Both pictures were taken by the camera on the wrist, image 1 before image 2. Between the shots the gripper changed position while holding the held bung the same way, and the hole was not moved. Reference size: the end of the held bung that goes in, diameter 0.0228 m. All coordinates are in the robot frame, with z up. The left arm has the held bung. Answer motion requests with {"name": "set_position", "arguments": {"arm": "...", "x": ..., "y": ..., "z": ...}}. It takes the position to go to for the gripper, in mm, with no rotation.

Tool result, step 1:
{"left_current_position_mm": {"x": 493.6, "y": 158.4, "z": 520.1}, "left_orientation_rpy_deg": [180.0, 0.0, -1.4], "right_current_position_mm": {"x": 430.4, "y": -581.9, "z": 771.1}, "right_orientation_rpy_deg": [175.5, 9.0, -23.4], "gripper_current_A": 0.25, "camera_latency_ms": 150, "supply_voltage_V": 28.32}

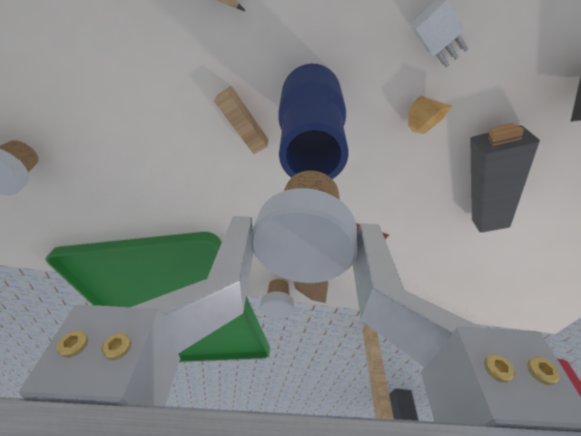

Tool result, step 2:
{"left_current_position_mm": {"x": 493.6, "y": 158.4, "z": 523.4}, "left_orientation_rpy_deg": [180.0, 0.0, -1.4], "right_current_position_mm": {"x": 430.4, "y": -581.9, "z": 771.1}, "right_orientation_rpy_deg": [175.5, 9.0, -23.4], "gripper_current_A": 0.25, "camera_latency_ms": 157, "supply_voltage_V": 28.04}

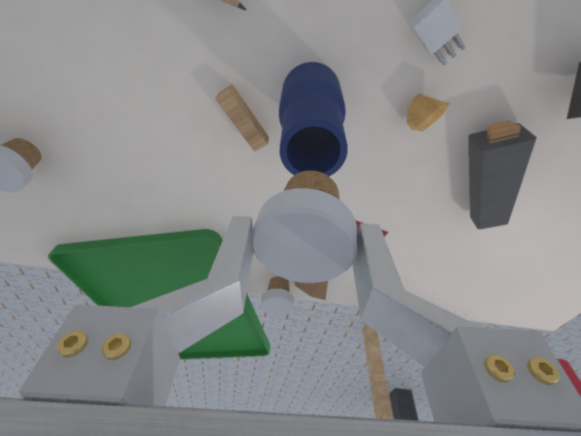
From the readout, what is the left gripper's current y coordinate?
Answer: 158.4 mm
